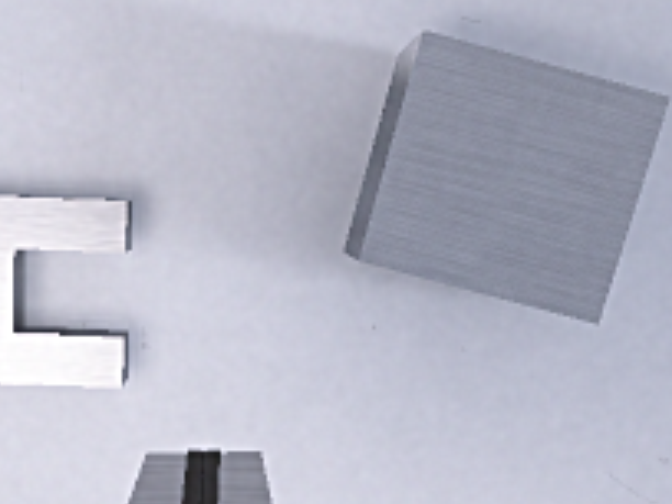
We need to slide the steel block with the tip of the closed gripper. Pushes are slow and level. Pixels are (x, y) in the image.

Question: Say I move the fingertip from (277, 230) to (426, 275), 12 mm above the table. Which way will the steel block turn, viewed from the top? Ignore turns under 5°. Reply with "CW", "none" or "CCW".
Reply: CCW
